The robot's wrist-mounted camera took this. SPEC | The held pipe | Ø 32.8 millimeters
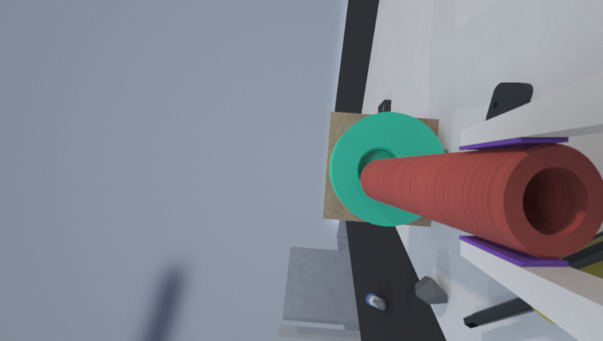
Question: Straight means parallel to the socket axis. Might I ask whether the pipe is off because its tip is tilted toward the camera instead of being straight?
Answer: Yes

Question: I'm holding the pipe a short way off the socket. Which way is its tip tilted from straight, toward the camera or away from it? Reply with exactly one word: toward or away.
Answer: toward

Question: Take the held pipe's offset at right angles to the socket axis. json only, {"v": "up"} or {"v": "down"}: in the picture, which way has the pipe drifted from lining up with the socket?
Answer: {"v": "down"}

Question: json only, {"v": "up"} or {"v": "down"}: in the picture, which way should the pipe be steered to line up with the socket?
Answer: {"v": "up"}

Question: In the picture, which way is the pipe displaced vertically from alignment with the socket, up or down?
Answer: Down
